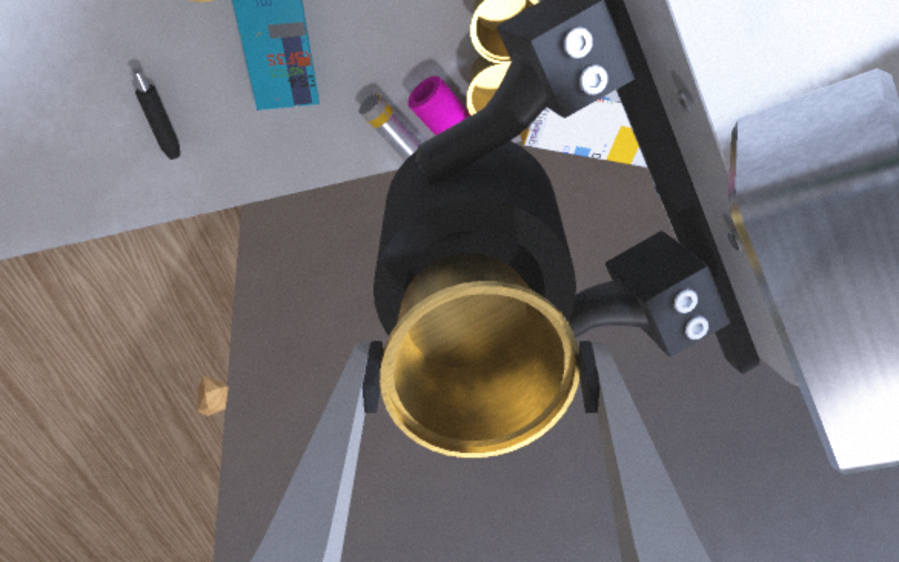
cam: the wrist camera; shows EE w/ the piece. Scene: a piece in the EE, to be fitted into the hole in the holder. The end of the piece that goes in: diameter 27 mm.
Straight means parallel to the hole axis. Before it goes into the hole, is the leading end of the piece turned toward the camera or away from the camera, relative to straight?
away
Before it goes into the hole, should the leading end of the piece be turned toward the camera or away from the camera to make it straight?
toward
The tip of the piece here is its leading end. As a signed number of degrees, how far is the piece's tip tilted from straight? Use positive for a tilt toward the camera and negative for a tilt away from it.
-2°
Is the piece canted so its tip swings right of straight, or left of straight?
Left
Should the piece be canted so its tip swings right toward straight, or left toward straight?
Right
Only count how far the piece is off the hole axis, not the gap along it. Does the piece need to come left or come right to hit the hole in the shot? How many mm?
Right, 2.1 mm
